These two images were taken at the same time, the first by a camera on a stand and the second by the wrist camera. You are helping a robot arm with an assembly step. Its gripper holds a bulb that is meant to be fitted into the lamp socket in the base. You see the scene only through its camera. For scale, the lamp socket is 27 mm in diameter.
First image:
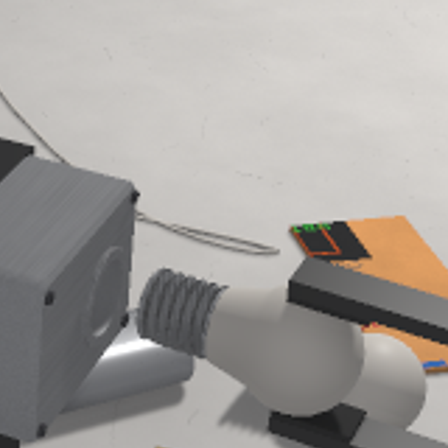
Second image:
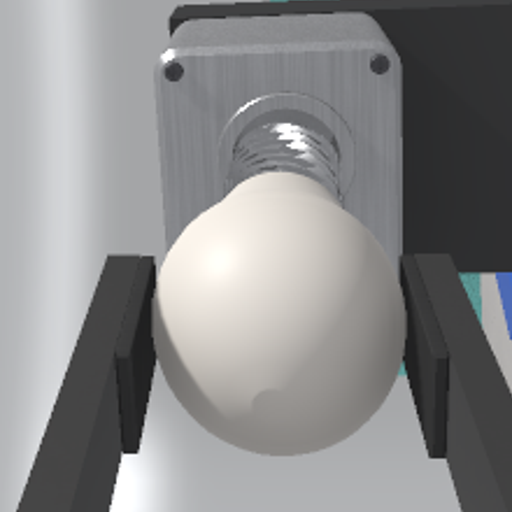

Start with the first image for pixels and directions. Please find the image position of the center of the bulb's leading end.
(152, 303)
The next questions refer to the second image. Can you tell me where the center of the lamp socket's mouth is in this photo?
(286, 160)
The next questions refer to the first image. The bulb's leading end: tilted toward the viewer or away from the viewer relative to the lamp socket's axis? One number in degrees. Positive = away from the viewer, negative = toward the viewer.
6
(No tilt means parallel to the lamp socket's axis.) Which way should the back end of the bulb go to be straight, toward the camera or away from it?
Away from the camera, by 6°.
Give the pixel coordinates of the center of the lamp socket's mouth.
(107, 297)
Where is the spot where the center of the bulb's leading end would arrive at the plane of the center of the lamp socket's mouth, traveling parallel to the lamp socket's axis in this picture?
(111, 291)
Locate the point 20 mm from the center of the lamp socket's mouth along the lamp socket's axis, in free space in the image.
(162, 313)
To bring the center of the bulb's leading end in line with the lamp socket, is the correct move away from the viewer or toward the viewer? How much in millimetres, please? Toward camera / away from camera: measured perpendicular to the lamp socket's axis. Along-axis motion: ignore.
Toward, 2.3 mm
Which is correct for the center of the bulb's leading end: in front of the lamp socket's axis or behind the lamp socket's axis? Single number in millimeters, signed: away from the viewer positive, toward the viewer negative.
2.3
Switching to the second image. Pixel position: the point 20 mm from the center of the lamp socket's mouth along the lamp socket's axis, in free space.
(287, 192)
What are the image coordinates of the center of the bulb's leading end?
(284, 170)
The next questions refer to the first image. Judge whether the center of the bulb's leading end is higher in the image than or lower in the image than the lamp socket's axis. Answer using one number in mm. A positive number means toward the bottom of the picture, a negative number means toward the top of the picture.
-2.3
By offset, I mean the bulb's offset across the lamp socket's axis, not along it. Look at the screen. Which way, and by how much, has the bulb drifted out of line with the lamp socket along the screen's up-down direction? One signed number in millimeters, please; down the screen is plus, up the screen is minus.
-2.3 mm
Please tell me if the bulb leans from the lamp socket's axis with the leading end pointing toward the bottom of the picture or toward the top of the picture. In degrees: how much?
Up, 1 degree
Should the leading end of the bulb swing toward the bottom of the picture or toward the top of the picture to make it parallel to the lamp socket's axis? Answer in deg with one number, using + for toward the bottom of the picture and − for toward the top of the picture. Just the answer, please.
1
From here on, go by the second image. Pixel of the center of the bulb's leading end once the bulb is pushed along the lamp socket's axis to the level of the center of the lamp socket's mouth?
(283, 148)
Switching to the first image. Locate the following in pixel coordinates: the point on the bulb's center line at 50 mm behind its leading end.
(289, 346)
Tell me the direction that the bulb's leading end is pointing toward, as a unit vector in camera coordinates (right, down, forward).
[-0.88, -0.20, 0.44]
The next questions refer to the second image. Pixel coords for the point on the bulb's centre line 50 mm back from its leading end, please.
(277, 303)
